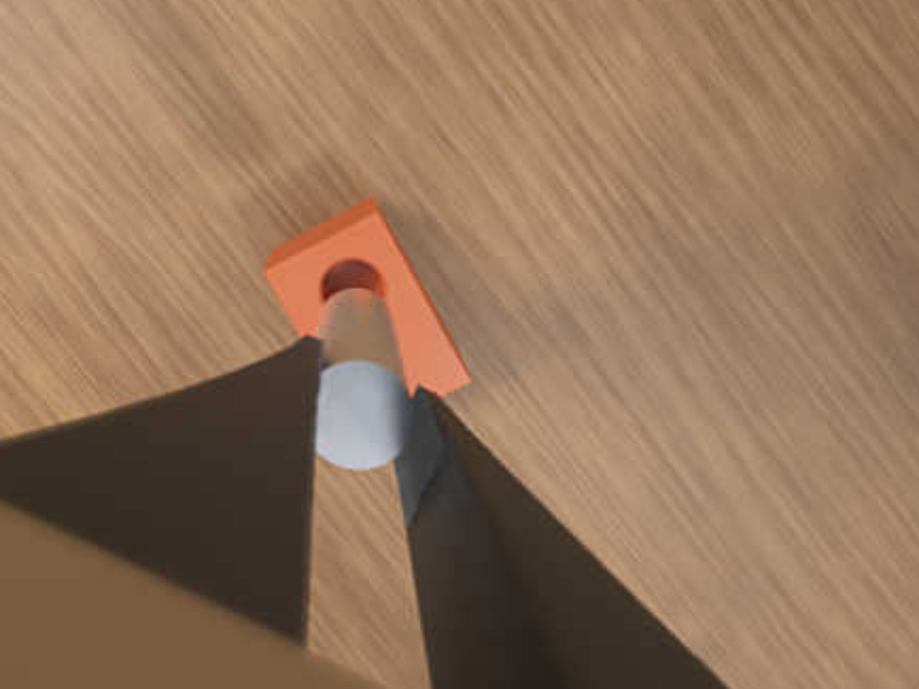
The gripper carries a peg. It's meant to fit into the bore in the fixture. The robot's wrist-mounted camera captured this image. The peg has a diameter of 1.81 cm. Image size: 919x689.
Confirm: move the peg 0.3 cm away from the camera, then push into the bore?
No. Swing the peg's rear end 4° away from the camera, pivoting on its tip. Then make that move, and guide it straight in.
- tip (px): (356, 325)
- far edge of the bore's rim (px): (354, 321)
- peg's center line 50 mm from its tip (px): (357, 414)
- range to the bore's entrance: 19.7 cm
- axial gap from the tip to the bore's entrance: 3.6 cm
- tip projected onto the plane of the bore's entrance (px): (353, 280)
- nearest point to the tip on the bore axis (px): (355, 338)
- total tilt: 5°
